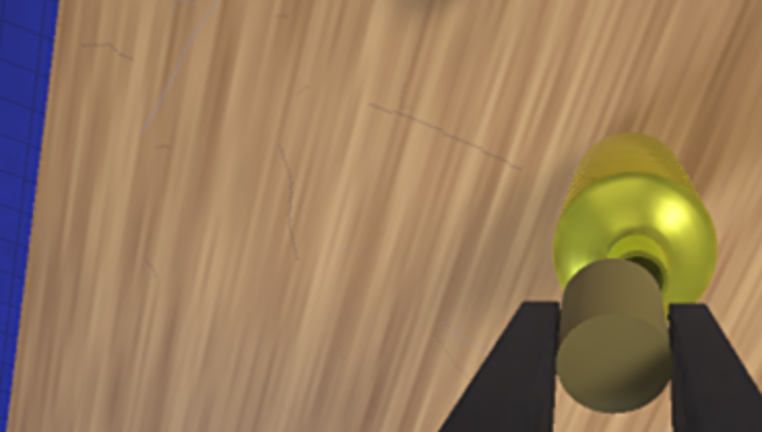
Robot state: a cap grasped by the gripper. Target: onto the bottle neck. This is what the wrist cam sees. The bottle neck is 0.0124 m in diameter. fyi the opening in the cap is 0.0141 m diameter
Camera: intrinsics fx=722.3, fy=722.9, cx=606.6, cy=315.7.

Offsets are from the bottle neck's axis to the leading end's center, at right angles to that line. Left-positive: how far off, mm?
4.9 mm

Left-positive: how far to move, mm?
-4.9 mm

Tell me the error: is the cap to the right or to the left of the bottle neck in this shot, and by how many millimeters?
To the left, 4.9 millimeters

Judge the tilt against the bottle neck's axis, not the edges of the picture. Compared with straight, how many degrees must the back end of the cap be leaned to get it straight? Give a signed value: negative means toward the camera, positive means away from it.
-8°

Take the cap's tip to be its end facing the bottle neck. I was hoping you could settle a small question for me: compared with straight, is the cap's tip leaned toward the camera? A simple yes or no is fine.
Yes
